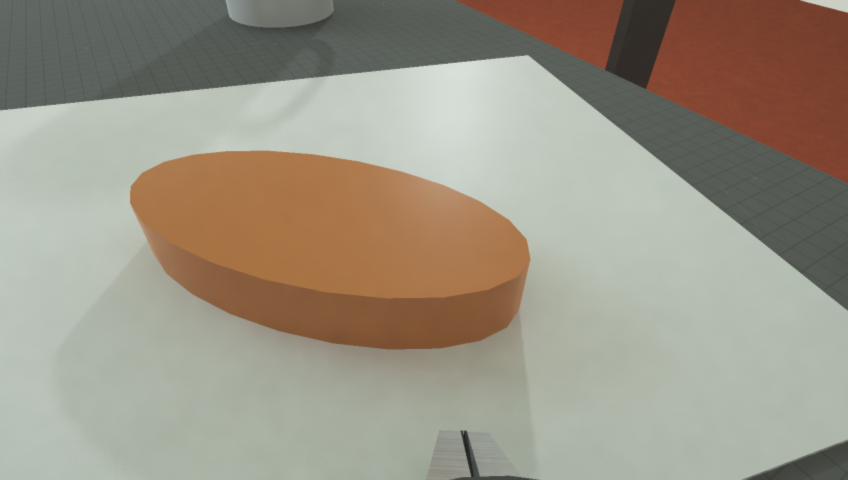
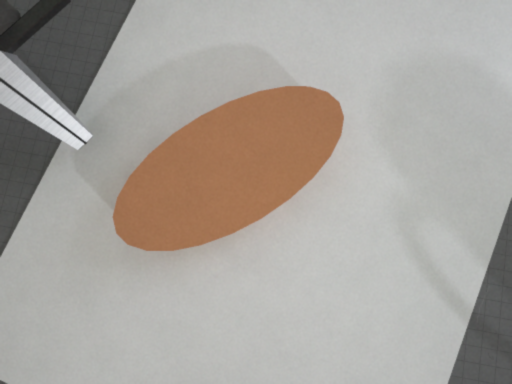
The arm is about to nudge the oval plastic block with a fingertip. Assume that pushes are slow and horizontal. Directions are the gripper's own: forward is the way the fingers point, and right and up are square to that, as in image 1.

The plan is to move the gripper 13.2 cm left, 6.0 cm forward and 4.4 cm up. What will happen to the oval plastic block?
It slides along with almost no turn.
